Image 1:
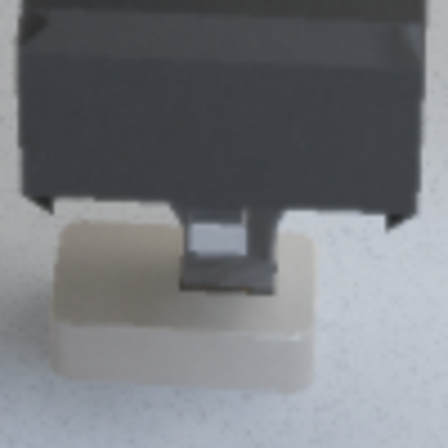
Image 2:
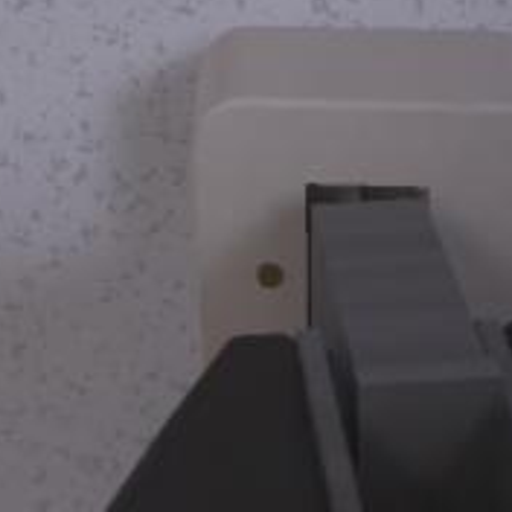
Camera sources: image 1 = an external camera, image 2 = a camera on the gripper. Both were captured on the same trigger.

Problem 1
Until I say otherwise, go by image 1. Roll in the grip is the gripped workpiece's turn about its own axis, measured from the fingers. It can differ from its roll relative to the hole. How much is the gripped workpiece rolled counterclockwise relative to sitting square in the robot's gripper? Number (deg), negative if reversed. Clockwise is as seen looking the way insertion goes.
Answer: 0.0
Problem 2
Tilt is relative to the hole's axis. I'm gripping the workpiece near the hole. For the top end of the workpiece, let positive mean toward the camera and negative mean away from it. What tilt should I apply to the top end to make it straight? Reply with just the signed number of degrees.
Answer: -8.6
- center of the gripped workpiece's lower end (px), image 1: [229, 268]
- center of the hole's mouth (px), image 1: [228, 276]
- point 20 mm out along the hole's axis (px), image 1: [230, 181]
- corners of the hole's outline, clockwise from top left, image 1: [182, 256], [277, 261], [275, 296], [179, 290]
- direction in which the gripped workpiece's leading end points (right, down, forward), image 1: [0.10, 0.75, 0.66]
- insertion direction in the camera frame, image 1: [0.08, 0.84, 0.54]
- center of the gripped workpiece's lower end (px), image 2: [366, 288]
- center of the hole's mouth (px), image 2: [367, 277]
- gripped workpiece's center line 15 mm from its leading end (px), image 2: [410, 430]
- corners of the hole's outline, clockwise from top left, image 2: [305, 183], [429, 187], [427, 369], [307, 364]
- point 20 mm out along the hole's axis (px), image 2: [379, 473]
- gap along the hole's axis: 1.5 mm
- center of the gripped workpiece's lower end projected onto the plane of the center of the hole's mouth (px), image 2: [366, 275]
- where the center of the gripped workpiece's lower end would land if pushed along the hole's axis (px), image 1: [229, 275]
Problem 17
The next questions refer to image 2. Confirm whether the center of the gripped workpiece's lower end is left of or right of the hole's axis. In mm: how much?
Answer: left, 0.1 mm
